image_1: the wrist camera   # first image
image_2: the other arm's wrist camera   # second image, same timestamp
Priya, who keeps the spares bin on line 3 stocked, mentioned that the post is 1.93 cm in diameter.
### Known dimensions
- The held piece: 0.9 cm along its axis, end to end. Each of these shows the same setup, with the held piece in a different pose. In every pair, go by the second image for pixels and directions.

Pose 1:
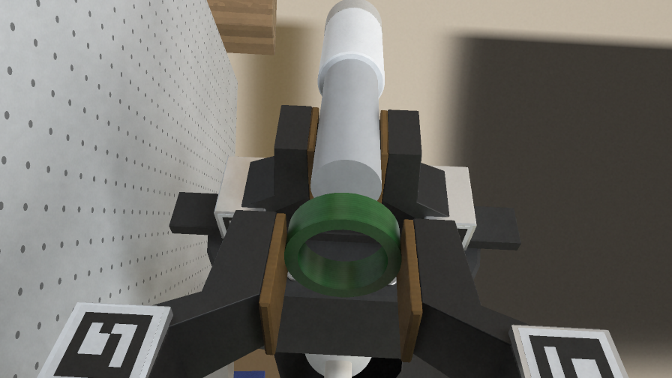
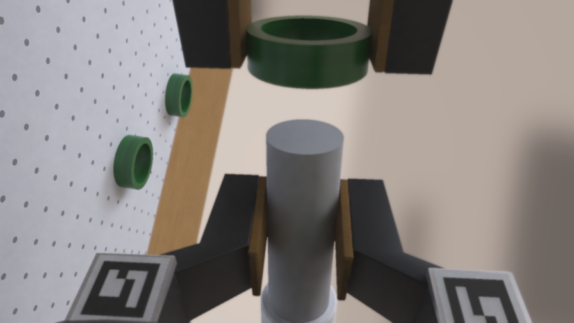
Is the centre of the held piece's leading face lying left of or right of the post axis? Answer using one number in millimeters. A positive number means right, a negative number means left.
0
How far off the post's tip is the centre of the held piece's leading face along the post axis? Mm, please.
17 mm

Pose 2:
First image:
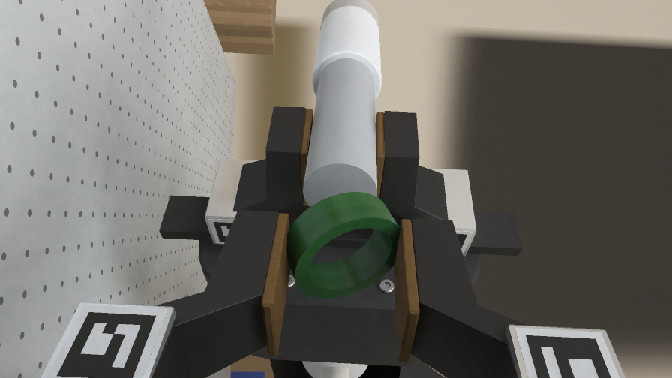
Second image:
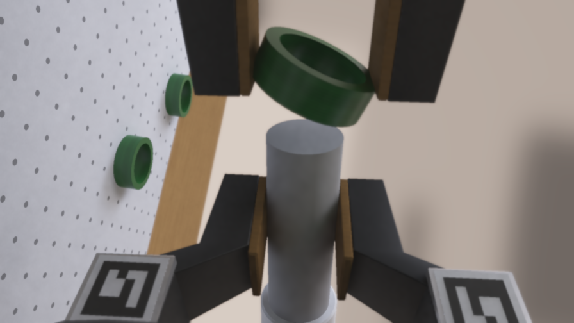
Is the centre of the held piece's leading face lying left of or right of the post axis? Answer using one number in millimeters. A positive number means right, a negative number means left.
0
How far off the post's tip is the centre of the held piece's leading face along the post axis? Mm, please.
12 mm

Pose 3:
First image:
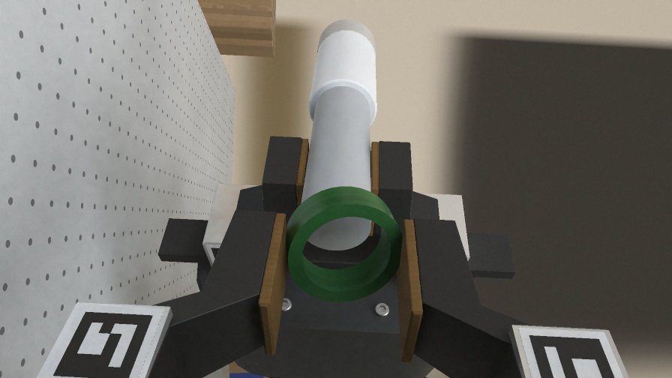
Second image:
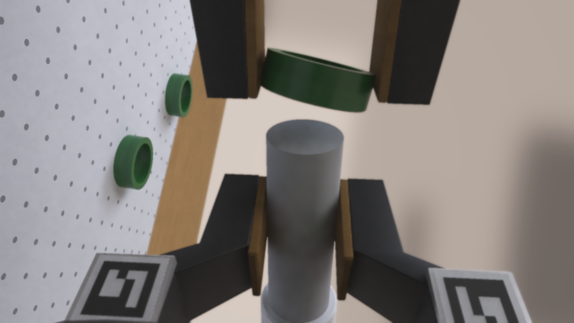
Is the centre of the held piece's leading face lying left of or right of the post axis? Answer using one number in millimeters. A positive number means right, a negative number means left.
+2
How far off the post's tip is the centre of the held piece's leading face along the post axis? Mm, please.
8 mm
